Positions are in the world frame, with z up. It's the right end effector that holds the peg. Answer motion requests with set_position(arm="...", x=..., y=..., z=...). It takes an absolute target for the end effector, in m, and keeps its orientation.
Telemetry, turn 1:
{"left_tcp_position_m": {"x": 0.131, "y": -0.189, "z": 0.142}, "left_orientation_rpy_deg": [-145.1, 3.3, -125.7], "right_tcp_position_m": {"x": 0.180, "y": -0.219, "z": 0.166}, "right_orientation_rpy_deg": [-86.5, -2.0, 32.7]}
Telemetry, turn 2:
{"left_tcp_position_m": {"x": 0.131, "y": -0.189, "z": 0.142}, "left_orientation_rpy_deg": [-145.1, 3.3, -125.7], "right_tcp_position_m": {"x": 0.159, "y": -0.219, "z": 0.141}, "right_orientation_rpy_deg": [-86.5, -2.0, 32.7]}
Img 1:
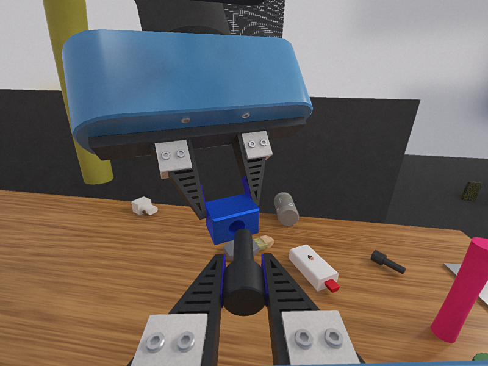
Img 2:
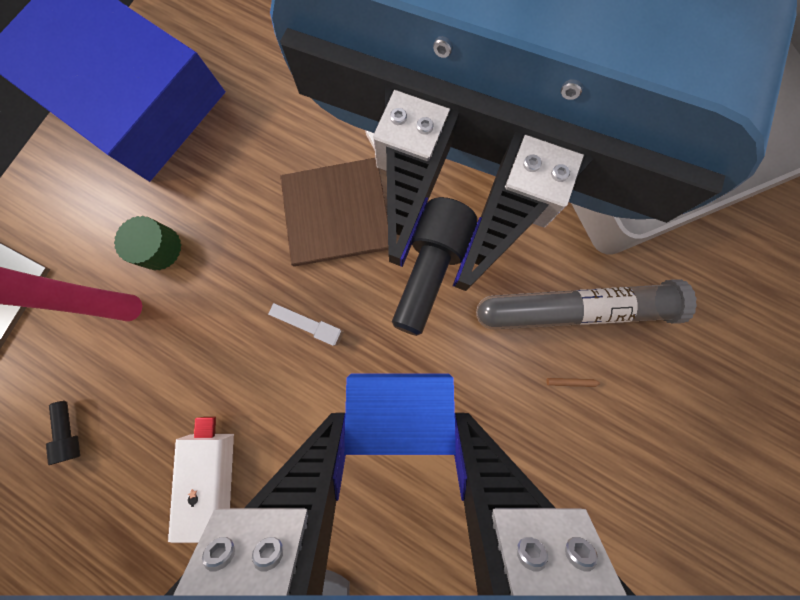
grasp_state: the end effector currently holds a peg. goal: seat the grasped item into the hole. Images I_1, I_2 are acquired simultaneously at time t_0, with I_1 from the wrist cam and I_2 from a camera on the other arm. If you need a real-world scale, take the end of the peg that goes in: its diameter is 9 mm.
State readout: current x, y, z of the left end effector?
{"x": 0.131, "y": -0.189, "z": 0.142}

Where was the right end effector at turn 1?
{"x": 0.180, "y": -0.219, "z": 0.166}
